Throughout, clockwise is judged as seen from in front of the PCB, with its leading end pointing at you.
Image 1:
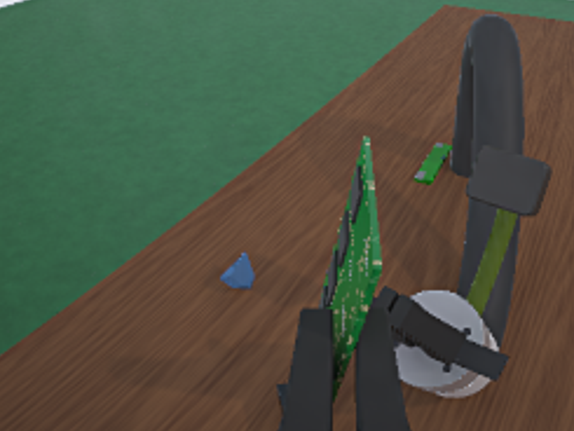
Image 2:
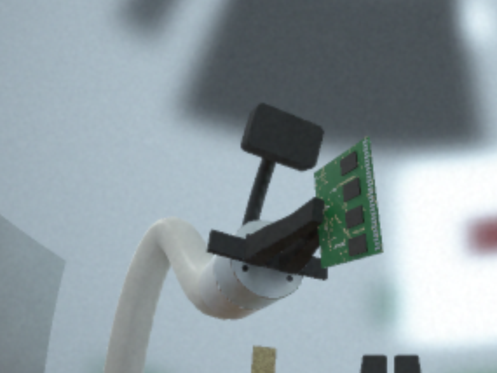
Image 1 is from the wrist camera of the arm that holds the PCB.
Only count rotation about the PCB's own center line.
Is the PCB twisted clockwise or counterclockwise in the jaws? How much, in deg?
13° counterclockwise
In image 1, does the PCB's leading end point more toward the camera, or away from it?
Away
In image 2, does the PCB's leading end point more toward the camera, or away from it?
Toward
